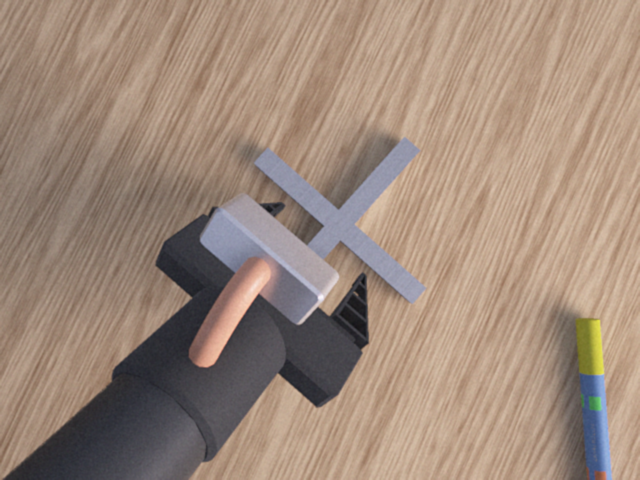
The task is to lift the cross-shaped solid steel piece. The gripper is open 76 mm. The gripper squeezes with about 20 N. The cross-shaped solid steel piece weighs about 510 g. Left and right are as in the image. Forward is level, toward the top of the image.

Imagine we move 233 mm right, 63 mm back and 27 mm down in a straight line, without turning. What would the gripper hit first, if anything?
The cross-shaped solid steel piece
